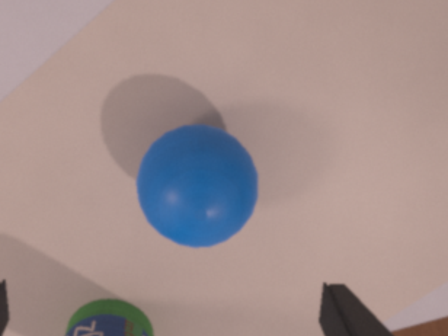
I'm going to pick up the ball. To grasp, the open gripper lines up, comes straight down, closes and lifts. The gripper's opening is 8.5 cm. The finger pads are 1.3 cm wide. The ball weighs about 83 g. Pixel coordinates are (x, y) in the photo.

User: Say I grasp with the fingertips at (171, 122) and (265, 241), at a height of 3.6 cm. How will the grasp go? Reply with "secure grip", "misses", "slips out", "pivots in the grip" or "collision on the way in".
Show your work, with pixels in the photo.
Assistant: Way in: clear.
The fingers overlap it by 2.7 cm from their tips.
Width at the pads: 6.1 cm
Once gripped, the pads press on it about 15° from head-on.
Weight: about 83 g
Center of mass: (197, 184), 1.1 cm horizontally from the middle of where it's gripped
The pads can hold that.
Answer: secure grip
